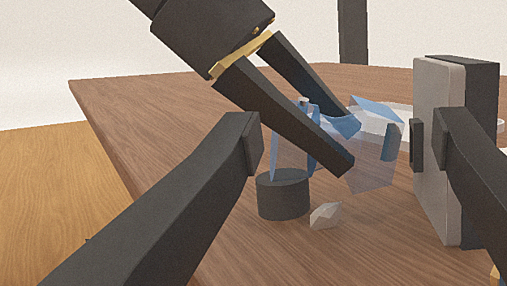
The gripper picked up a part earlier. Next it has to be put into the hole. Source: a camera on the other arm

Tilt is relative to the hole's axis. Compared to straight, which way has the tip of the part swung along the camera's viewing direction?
Away from the camera
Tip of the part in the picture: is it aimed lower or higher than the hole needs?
lower
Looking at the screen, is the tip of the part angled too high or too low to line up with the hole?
Too low
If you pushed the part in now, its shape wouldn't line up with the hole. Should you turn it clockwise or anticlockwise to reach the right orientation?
Turn it anticlockwise.
